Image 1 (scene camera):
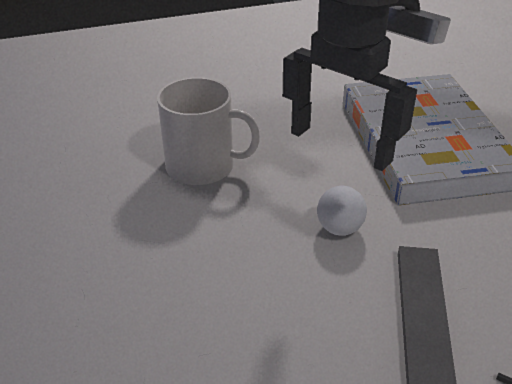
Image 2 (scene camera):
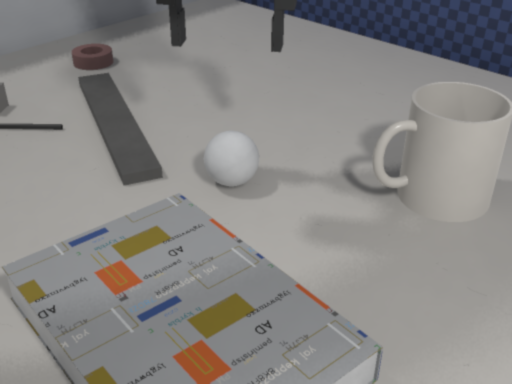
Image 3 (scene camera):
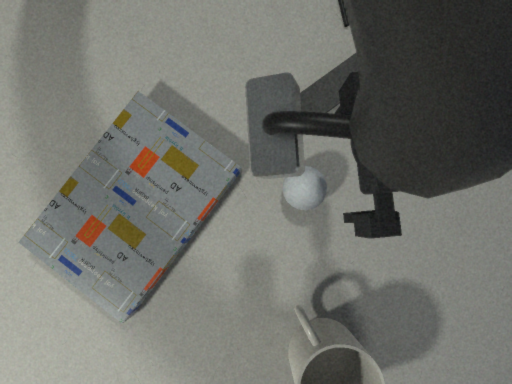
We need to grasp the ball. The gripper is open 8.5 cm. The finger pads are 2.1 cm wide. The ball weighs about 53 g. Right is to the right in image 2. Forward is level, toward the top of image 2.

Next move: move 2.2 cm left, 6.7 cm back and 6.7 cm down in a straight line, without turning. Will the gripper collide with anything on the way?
No.
